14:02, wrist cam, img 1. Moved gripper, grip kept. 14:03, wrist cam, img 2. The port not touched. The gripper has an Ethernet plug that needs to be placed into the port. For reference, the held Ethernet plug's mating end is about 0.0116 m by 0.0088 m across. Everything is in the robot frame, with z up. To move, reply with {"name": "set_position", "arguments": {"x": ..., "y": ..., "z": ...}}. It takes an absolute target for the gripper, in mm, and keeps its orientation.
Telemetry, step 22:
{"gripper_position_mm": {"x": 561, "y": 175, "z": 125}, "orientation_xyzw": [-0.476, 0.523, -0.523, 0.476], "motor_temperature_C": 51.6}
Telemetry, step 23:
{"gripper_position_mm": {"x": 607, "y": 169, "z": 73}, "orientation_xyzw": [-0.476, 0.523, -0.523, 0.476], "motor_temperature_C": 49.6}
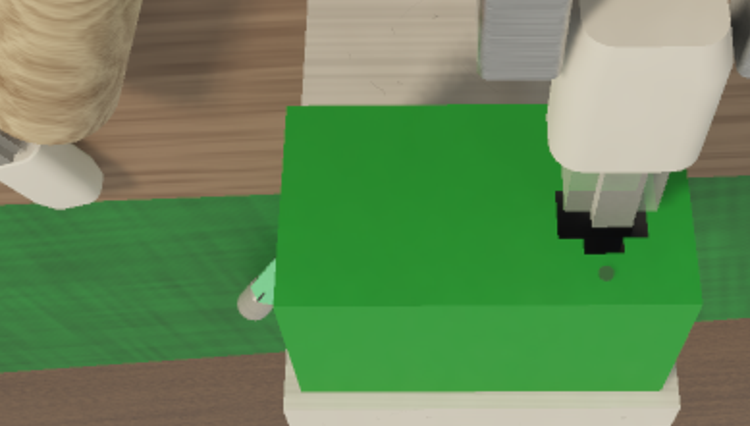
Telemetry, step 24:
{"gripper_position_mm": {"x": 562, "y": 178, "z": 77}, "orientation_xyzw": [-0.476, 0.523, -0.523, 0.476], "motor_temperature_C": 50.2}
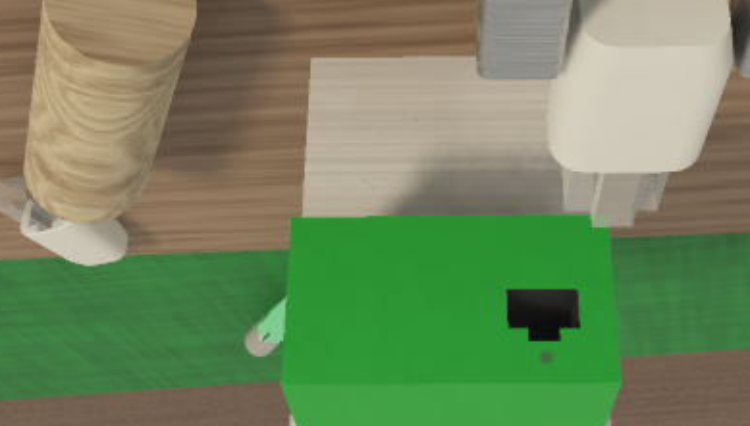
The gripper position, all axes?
{"x": 562, "y": 178, "z": 77}
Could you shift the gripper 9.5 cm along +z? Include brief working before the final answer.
Now at {"x": 562, "y": 178, "z": 77}
Move by {"x": 0, "y": 0, "z": 95}
x: 562 + 0 = 562
y: 178 + 0 = 178
z: 77 + 95 = 172
=> {"name": "set_position", "arguments": {"x": 562, "y": 178, "z": 172}}
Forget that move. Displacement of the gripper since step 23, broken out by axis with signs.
{"x": -45, "y": 9, "z": 4}
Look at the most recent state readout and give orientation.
[-0.476, 0.523, -0.523, 0.476]
